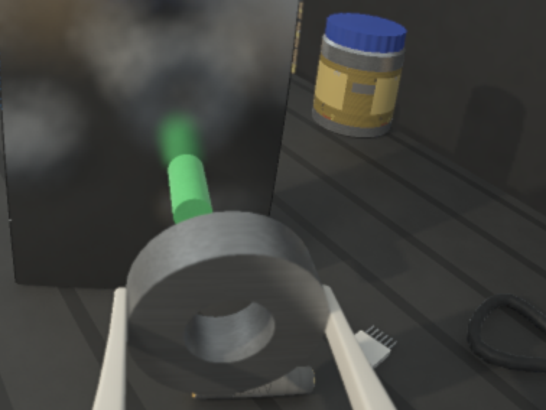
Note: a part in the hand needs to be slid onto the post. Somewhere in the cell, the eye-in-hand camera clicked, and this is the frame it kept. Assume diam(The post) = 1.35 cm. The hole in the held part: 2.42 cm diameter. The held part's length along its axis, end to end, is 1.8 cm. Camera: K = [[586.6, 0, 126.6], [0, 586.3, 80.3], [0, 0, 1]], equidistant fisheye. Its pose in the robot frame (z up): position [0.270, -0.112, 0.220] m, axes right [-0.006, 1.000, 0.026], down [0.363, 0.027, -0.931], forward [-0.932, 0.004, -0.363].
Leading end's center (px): (220, 287)
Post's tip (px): (193, 215)
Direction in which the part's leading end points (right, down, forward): [0.00, -0.36, 0.93]
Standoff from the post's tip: 38 mm
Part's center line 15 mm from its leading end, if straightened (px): (227, 323)
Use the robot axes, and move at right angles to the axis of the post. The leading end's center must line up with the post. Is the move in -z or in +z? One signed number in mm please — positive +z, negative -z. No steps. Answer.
0
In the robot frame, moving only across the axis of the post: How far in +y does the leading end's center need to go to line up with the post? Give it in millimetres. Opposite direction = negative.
-5
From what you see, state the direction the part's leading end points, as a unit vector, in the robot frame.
[-1.00, 0.00, 0.00]
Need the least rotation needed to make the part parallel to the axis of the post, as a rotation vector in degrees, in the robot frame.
[0, 0, 0]
